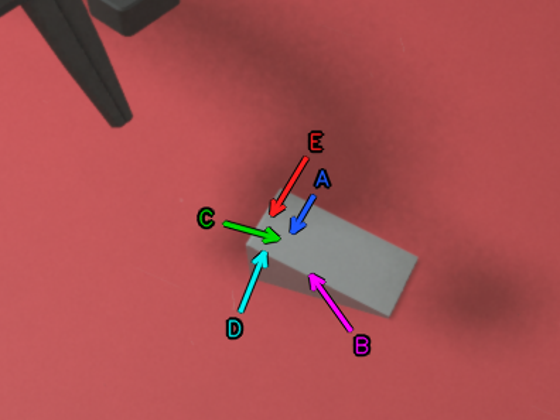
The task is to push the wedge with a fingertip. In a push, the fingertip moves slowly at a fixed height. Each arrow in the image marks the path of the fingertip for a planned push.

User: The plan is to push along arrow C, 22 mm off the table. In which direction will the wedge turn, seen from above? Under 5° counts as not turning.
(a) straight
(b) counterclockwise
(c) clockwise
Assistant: a
